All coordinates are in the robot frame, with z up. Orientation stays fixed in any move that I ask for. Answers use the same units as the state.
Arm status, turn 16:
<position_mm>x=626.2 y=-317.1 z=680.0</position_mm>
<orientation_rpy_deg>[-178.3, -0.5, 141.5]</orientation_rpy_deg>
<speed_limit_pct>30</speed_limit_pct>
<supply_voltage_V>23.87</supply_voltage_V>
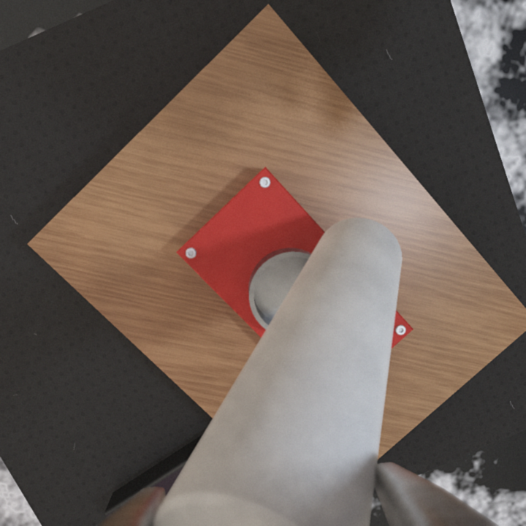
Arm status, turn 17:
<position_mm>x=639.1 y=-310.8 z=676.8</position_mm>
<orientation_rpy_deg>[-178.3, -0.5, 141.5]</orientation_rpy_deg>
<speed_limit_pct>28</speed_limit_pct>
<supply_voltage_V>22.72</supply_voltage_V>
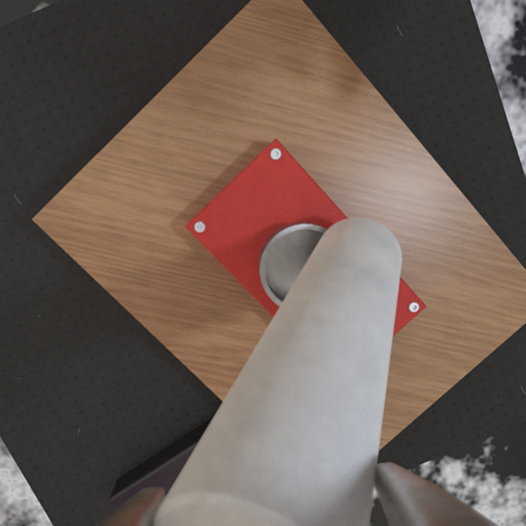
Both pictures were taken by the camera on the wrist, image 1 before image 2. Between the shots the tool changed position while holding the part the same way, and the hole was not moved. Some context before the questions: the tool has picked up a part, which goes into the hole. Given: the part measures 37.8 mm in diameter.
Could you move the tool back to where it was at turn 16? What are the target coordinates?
x=626.2 y=-317.1 z=680.0

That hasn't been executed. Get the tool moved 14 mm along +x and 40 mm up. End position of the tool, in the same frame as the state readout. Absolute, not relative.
x=653.1 y=-310.8 z=716.8
